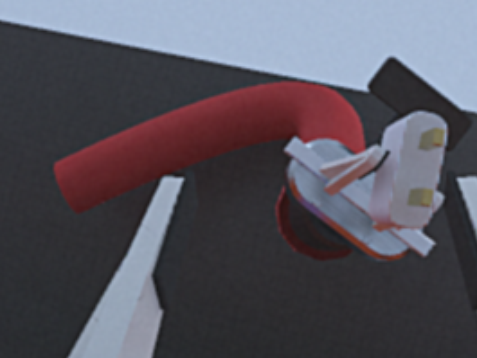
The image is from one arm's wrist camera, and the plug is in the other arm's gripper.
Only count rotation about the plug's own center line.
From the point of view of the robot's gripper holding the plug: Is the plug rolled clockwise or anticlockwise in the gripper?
Clockwise
